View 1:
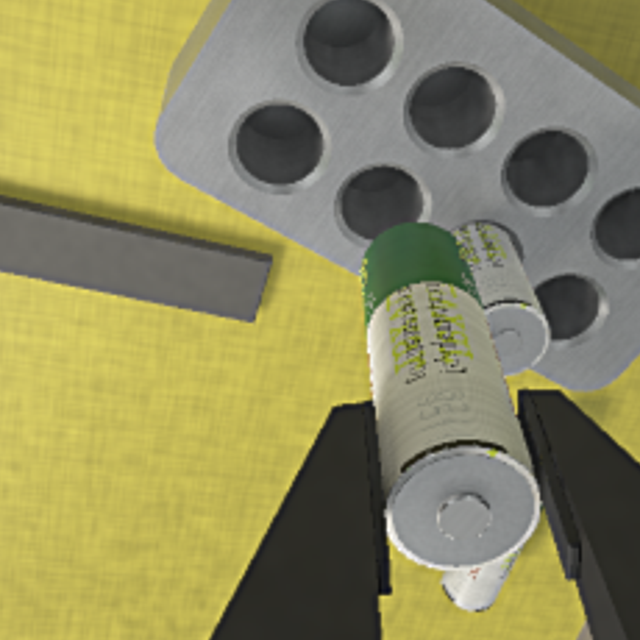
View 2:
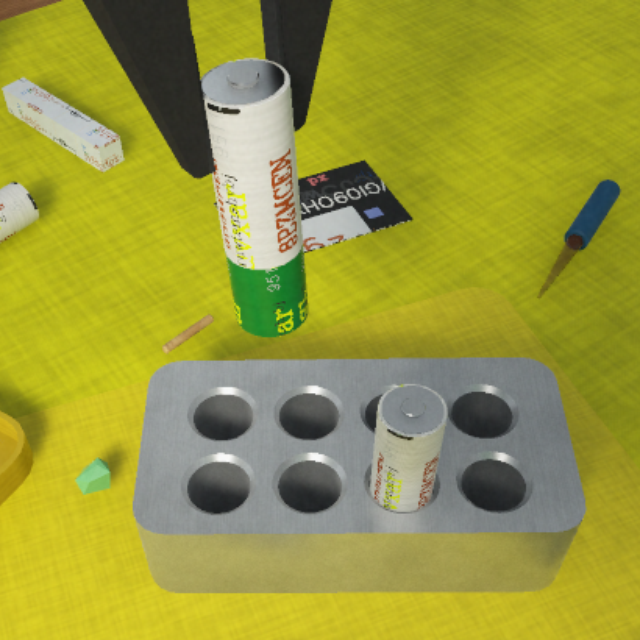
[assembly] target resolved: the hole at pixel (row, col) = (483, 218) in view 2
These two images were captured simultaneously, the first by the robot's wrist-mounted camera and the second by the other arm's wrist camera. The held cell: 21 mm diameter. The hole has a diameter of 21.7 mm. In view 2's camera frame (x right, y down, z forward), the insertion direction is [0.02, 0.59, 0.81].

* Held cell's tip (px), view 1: [414, 270]
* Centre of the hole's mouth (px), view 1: [280, 148]
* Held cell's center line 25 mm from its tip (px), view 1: [428, 337]
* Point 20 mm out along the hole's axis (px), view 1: [281, 182]
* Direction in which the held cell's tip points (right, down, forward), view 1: [-0.07, -0.46, 0.88]
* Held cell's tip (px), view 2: [272, 312]
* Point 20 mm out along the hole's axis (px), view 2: [213, 447]
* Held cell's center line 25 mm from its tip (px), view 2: [263, 242]
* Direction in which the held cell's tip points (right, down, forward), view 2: [0.08, 0.61, 0.79]
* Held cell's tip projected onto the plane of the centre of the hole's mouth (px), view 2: [278, 448]
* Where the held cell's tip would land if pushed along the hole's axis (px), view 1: [381, 141]

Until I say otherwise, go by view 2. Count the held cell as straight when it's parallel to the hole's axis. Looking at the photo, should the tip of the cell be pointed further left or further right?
It should be pointed further left.

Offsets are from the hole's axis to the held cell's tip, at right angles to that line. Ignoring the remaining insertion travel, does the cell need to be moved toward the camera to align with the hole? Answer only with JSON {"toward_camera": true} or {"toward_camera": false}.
{"toward_camera": true}

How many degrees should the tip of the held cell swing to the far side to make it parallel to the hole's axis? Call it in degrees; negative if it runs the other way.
1.5

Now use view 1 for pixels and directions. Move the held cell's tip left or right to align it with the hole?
Left
